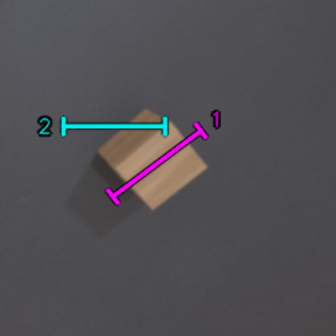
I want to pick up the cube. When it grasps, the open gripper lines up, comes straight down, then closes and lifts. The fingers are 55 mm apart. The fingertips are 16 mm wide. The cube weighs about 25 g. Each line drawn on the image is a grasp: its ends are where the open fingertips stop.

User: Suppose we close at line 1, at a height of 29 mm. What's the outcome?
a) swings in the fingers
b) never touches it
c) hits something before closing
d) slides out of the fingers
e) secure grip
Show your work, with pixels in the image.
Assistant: Open fingertips: [112, 196] and [200, 130]
Way in: clear.
The fingers overlap it by 5 mm from their tips.
Width at the pads: 34 mm
Once gripped, the pads press on it head-on.
Weight: about 25 g
Center of mass: [148, 158], 1 mm horizontally from the middle of where it's gripped
The pads can hold that.
Answer: e
